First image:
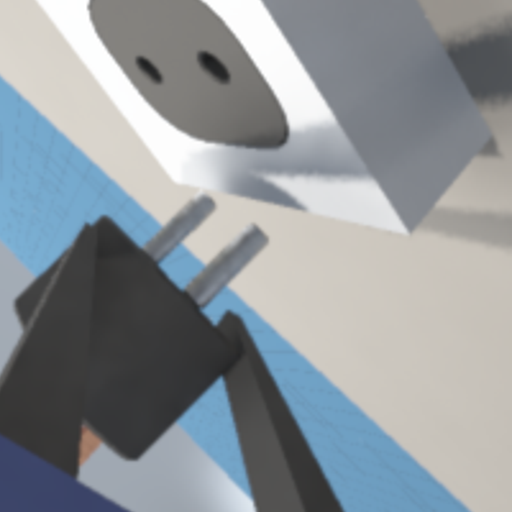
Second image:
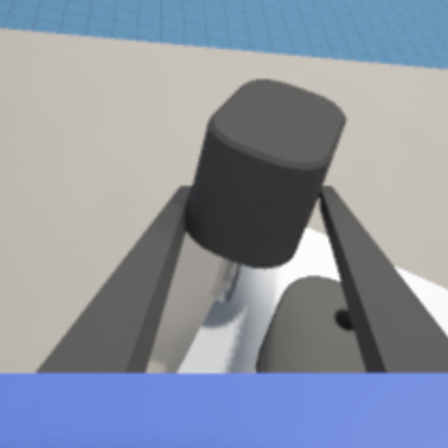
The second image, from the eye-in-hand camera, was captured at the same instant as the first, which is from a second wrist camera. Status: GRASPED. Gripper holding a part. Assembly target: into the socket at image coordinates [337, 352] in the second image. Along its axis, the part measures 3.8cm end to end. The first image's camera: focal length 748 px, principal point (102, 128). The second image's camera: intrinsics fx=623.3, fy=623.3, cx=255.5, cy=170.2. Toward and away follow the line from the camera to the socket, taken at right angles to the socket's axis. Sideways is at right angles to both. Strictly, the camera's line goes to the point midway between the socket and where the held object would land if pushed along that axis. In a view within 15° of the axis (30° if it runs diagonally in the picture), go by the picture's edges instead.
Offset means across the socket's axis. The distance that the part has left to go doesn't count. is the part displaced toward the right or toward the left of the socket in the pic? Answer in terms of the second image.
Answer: toward the left
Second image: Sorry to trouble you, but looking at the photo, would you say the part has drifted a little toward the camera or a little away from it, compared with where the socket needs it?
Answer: away
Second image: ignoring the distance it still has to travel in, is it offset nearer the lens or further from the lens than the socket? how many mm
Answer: further from the lens, 3 mm
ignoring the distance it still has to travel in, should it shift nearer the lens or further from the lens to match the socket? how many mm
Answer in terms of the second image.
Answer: nearer the lens, 3 mm
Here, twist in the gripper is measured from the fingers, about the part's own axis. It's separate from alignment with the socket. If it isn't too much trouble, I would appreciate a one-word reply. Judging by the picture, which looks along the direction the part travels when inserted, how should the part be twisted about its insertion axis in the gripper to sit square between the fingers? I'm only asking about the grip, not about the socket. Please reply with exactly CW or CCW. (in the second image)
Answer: CCW
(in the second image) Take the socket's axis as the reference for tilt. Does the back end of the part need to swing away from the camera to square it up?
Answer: No
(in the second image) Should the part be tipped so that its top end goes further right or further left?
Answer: right
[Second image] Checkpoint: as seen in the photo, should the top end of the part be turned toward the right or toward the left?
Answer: right
